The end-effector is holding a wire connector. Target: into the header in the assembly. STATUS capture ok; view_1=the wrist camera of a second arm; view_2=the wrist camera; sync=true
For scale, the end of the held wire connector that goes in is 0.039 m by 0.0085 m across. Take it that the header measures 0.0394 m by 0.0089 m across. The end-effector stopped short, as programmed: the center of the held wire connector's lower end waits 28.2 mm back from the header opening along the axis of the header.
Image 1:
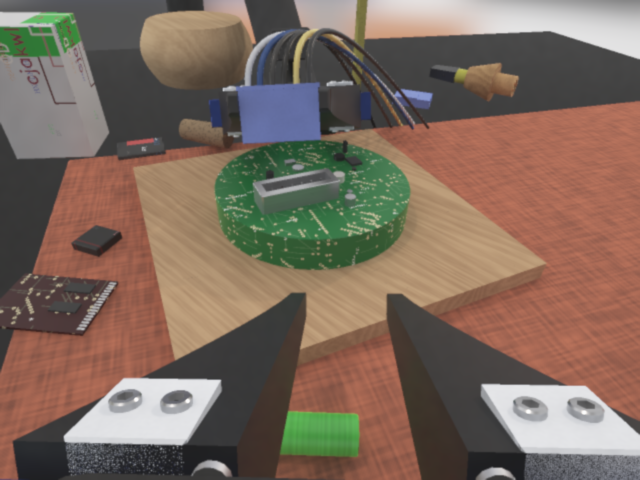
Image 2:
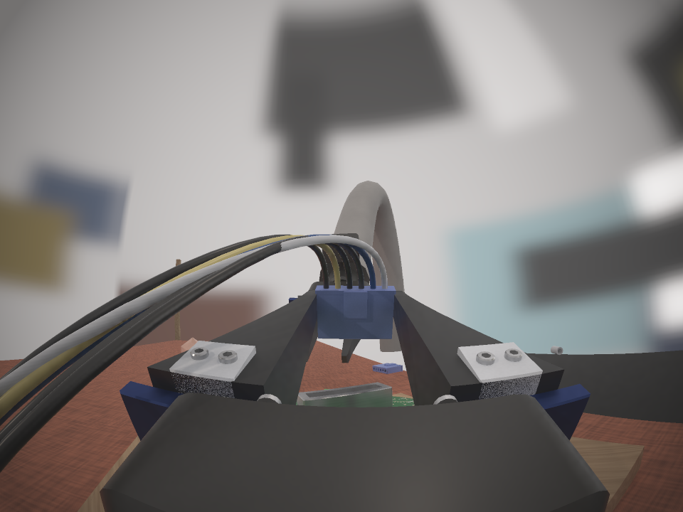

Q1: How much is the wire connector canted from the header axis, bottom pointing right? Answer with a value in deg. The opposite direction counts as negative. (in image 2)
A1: -3
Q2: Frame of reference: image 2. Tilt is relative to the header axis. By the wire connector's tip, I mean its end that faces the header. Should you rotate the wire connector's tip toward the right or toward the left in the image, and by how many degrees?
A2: Toward the right, 3°
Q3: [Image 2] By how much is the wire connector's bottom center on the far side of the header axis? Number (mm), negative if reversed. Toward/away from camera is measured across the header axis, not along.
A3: 8.7
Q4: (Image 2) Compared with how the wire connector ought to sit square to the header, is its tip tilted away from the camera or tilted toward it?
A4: Away from the camera
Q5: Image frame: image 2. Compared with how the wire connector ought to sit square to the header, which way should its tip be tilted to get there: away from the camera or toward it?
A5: Toward it
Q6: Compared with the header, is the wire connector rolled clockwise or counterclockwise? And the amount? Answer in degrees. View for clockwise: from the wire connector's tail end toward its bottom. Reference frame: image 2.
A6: Clockwise, 23°
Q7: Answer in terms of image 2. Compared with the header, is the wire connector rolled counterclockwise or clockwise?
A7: Clockwise
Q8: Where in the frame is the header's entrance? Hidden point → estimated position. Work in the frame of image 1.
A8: (296, 181)
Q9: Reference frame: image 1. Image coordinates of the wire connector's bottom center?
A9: (282, 141)
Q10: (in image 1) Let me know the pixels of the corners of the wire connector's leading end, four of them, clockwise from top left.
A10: (243, 143), (245, 143), (320, 139), (320, 140)
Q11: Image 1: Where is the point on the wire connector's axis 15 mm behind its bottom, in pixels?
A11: (280, 111)
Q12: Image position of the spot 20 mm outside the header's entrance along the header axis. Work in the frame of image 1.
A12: (296, 148)
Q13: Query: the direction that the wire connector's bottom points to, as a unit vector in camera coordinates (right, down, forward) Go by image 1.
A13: [0.05, 0.96, 0.27]
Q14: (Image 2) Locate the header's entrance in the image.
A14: (344, 390)
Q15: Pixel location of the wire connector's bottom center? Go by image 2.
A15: (354, 335)
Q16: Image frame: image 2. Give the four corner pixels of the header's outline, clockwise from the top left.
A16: (305, 393), (375, 384), (382, 386), (309, 397)
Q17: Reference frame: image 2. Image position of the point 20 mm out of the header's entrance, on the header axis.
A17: (342, 353)
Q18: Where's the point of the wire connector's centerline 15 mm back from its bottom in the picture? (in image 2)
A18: (355, 310)
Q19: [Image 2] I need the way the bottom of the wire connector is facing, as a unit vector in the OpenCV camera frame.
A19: [0.00, 0.98, 0.18]
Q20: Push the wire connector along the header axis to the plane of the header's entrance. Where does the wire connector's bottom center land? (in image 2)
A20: (357, 386)
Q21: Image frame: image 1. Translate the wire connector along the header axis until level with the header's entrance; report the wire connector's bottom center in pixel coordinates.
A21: (284, 189)
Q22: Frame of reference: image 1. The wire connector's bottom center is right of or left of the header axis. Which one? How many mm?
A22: Left, 7.2 mm
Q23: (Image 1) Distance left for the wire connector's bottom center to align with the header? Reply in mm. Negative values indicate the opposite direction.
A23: -7.2
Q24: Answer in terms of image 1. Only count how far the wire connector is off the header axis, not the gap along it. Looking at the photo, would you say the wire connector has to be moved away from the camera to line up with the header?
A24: Yes
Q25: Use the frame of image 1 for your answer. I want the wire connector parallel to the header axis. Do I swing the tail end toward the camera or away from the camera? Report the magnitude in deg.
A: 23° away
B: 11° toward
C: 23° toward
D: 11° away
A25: C
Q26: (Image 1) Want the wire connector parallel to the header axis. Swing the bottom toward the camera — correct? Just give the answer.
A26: No
